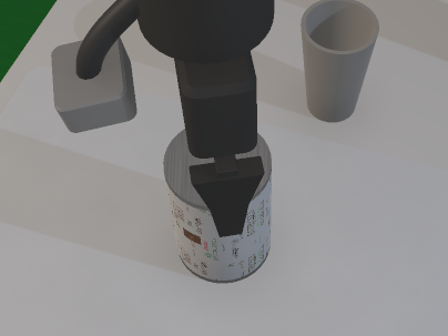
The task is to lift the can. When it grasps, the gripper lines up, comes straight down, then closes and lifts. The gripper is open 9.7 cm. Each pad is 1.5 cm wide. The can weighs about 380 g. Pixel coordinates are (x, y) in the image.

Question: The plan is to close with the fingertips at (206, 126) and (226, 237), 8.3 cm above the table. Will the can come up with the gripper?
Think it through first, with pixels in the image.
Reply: Way in: clear.
The fingers overlap it by 2.7 cm from their tips.
Width at the pads: 7.3 cm
Once gripped, the pads press on it head-on.
Weight: about 380 g
Center of mass: (221, 204), 0.2 cm horizontally from the middle of where it's gripped
The pads can hold that.
Answer: Yes
